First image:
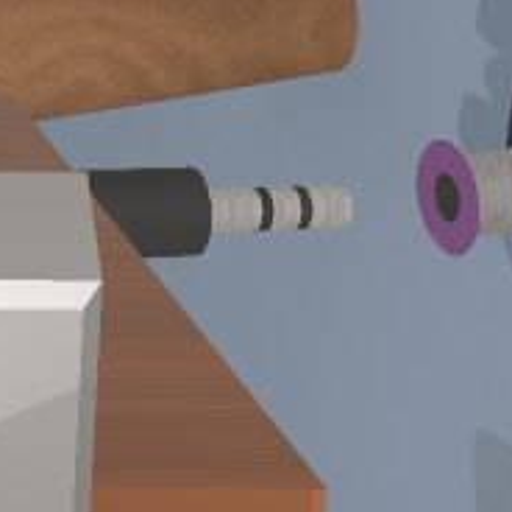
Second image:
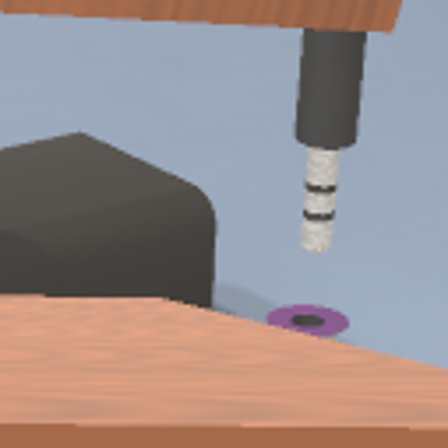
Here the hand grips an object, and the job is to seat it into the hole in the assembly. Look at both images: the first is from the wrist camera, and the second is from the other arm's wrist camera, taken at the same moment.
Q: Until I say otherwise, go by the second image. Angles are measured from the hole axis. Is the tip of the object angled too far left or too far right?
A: Too far left

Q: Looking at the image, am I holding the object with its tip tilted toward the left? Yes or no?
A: Yes

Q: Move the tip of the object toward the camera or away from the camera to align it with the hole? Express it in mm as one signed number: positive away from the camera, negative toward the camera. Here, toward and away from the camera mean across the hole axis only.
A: 0

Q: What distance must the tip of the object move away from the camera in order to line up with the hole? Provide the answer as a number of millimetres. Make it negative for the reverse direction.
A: 0

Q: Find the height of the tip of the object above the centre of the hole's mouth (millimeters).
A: 9 mm

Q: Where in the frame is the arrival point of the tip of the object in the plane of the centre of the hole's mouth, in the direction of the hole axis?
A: x=311, y=320

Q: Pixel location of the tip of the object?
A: x=315, y=248

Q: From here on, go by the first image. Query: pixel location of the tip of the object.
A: x=347, y=206

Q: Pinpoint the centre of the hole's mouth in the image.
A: x=447, y=197

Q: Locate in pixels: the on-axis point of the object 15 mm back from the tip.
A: x=181, y=211

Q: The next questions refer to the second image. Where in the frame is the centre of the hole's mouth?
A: x=307, y=321

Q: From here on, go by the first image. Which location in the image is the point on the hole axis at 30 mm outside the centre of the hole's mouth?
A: x=113, y=233

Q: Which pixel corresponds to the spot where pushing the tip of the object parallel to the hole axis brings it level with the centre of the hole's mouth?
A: x=443, y=195

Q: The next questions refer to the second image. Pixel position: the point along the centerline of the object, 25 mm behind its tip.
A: x=333, y=47

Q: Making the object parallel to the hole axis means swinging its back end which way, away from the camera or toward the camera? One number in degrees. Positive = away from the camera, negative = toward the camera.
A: 3.9

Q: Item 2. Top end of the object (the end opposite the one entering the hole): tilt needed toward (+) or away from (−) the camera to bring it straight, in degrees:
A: -3.9°
